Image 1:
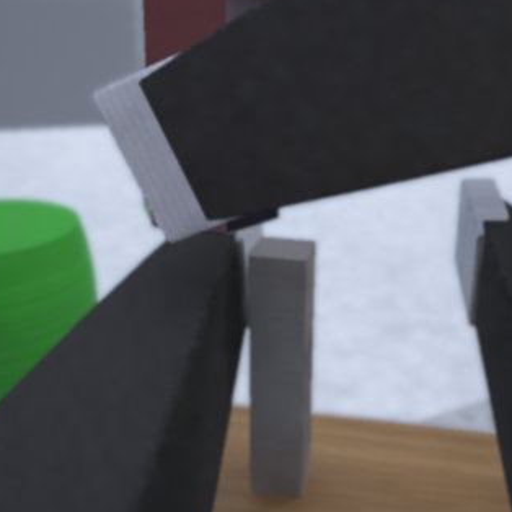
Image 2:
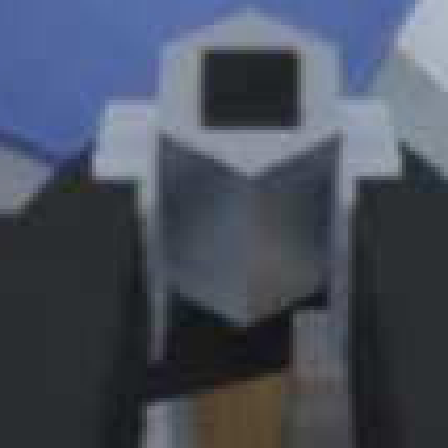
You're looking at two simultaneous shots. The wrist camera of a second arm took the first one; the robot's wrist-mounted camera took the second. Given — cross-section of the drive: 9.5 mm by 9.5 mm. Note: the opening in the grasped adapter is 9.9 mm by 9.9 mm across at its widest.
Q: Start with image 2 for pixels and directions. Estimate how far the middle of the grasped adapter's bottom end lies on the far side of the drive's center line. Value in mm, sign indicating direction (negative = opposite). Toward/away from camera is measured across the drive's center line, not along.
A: 7

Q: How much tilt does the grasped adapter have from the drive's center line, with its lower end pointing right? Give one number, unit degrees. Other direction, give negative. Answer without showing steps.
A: -1.0

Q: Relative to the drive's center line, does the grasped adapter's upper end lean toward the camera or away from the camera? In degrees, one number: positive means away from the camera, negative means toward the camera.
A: -0.7

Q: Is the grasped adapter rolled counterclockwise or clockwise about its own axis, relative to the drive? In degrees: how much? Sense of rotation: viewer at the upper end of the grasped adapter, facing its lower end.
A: Clockwise, 0.2°

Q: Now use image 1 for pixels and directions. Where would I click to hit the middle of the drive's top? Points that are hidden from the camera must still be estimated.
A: (283, 247)

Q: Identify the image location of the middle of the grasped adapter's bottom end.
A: (210, 213)

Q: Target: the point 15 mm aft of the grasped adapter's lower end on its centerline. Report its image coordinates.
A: (209, 108)

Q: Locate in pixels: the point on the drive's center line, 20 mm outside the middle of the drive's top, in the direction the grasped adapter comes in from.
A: (284, 124)

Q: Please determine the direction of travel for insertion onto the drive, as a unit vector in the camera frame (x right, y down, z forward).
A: [-0.05, 0.94, 0.34]

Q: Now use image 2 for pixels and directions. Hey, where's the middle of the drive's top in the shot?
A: (333, 344)

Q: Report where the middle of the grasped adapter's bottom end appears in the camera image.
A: (245, 251)

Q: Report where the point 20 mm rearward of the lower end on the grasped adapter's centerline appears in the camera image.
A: (248, 157)

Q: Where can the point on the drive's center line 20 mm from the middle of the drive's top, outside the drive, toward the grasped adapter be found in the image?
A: (345, 263)

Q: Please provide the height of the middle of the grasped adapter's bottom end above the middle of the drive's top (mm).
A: 8 mm

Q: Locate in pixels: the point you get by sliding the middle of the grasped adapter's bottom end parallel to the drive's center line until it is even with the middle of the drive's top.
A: (245, 285)

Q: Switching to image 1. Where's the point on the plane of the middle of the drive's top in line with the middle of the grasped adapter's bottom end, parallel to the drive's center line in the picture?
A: (212, 267)
